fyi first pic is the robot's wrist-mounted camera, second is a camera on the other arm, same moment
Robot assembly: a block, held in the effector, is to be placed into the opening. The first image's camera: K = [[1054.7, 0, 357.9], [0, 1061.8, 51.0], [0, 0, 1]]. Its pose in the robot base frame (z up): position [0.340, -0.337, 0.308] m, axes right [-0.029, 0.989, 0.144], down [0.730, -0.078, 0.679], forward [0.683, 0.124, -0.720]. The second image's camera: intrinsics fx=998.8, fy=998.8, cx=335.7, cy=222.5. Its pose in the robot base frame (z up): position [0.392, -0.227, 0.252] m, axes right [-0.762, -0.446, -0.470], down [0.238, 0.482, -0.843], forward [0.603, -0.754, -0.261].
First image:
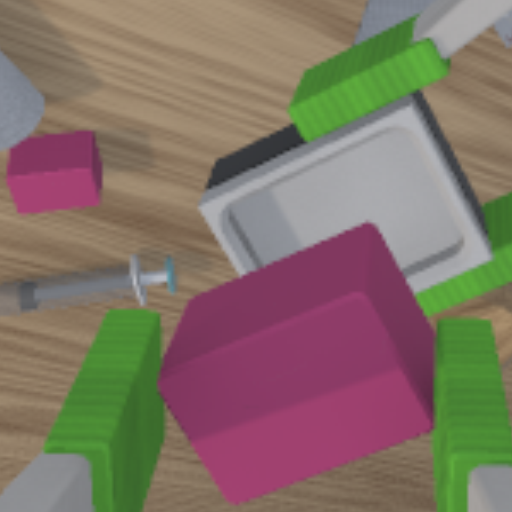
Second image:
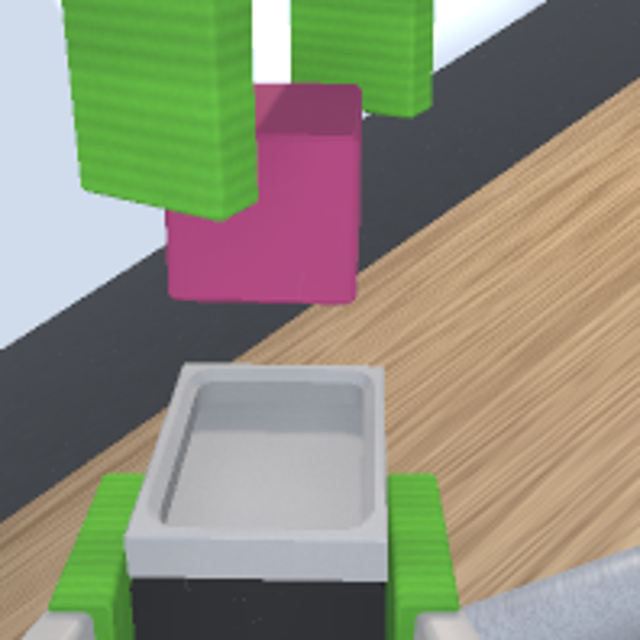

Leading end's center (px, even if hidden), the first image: [312, 320]
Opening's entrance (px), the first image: [346, 234]
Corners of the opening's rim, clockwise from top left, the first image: [221, 215], [403, 128], [470, 253], [292, 333]
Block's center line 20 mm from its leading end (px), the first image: [295, 397]
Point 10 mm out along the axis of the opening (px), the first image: [344, 260]
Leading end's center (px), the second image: [273, 257]
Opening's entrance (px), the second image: [271, 438]
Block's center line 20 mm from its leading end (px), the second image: [272, 117]
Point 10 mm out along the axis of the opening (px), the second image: [269, 379]
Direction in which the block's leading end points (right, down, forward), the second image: [-0.01, 0.95, 0.32]
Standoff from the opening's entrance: 26.9 mm
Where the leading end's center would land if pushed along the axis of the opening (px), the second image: [278, 420]
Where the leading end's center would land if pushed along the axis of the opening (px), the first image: [321, 241]

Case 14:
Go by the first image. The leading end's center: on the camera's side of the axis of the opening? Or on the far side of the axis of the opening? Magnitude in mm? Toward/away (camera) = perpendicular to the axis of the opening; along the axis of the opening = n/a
Far side, 2.0 mm

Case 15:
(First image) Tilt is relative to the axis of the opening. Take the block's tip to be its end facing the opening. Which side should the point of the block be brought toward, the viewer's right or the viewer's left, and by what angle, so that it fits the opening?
The viewer's left, 3°

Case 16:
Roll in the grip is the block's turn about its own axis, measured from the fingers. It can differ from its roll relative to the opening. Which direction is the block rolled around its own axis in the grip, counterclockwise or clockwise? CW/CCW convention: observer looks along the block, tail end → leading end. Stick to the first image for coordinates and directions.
Counterclockwise

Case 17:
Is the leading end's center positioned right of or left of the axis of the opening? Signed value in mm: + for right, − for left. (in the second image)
1.2

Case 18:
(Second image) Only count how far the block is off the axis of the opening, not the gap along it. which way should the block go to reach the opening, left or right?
left

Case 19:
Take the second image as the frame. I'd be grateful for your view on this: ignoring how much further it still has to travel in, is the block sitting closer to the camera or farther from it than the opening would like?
farther

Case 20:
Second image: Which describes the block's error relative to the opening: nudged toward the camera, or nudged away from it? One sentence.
It's nudged away from the camera.
